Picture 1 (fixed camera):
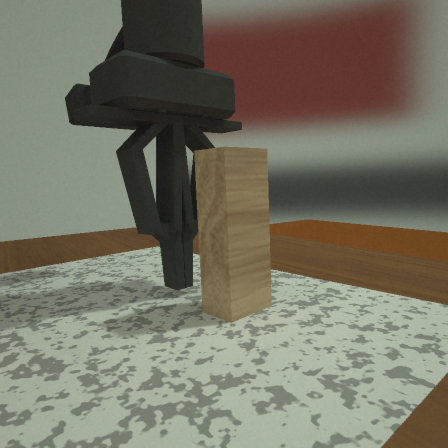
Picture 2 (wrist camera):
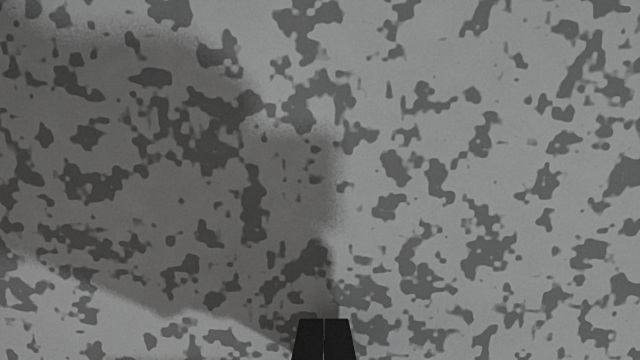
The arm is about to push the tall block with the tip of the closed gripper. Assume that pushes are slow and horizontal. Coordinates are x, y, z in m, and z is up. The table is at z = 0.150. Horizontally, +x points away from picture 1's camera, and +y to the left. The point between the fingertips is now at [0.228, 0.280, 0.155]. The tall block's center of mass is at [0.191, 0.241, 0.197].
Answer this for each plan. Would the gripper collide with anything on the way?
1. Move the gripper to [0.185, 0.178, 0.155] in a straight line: Yes.
